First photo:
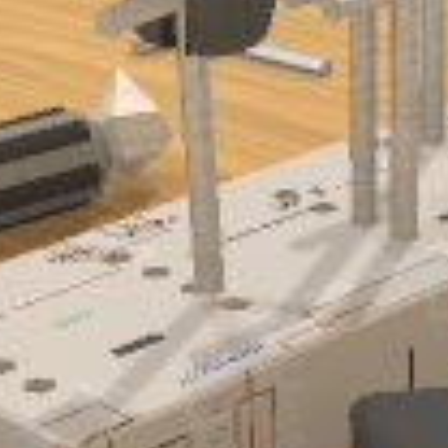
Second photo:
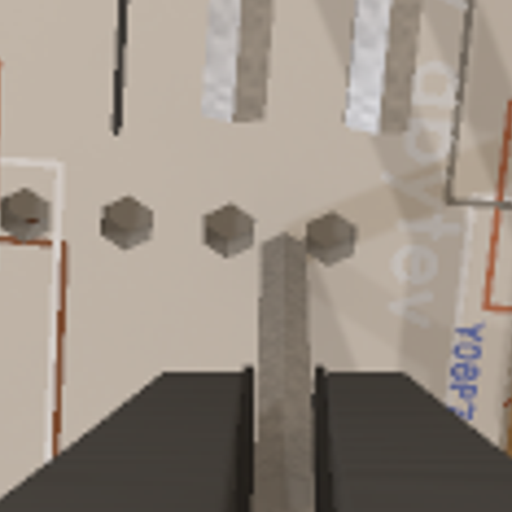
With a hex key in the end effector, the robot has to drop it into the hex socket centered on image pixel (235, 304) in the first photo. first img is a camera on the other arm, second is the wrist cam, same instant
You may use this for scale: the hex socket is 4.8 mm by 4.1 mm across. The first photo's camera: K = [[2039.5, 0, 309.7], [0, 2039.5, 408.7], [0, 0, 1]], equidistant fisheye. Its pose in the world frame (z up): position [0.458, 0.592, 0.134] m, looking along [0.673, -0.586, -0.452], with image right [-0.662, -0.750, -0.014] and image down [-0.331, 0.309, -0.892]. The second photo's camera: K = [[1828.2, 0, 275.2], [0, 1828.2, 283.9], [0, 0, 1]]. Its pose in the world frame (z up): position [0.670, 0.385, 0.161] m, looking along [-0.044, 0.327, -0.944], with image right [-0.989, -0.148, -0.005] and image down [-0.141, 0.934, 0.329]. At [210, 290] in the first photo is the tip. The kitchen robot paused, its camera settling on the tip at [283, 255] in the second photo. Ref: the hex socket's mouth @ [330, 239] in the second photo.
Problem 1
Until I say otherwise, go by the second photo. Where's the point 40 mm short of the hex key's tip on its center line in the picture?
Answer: [283, 494]

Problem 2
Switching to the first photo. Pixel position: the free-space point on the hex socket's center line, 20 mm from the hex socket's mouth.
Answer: [231, 168]

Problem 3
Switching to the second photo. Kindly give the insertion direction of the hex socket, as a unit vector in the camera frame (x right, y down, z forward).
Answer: [0.00, -0.33, 0.94]

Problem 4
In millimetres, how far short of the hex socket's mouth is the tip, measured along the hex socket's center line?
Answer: 1.3 mm

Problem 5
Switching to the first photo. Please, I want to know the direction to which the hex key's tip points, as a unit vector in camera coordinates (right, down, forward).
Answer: [0.05, 0.87, 0.49]

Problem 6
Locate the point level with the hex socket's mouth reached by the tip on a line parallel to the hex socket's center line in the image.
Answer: [210, 299]

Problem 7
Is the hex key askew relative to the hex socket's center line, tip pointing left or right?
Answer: Right

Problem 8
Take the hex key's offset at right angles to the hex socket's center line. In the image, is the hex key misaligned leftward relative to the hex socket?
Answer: Yes

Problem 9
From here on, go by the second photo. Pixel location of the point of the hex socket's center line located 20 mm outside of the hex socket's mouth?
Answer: [337, 324]

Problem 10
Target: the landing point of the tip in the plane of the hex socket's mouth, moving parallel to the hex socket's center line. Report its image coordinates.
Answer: [283, 249]

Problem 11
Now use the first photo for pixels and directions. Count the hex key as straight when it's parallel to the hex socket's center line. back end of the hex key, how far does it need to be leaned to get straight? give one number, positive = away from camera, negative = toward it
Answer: +2°

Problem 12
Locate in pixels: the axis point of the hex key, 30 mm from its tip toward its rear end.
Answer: [195, 88]

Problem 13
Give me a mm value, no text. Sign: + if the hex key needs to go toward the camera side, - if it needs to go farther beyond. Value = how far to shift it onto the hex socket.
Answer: 1.9

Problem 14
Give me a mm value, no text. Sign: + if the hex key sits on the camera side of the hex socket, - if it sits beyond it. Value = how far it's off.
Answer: -1.9

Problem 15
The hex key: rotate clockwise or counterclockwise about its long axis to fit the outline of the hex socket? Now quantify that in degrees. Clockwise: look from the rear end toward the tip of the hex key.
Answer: Clockwise, 4 degrees

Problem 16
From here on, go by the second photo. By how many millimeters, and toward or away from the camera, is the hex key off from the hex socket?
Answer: 0.8 mm away from the camera.

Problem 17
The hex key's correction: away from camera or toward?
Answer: Toward the camera.
